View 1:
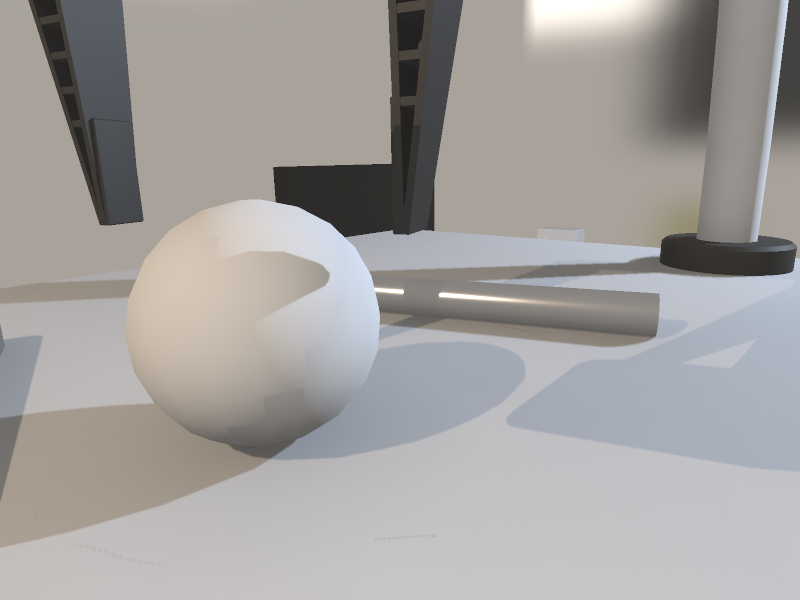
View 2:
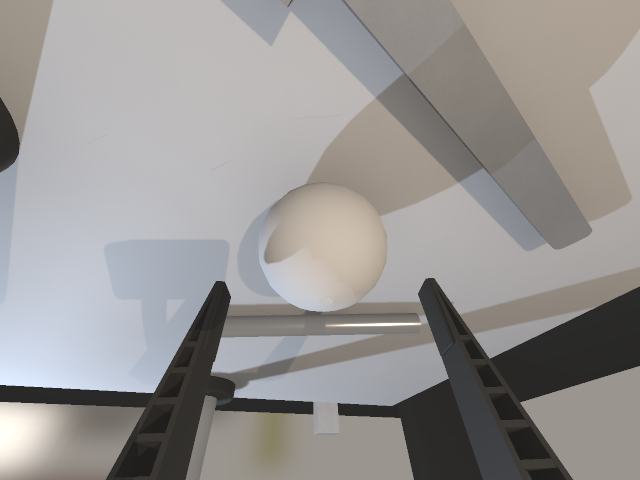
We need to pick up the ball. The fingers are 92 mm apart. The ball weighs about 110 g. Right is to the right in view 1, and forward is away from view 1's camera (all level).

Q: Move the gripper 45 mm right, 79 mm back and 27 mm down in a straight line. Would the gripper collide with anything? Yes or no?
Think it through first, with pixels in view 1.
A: Path of the gripper's tip: (249, 226) to (427, 466)
Height above the table: 62 mm to 36 mm
After 27 mm, a finger hits the ball at (154, 254).
Answer: Yes
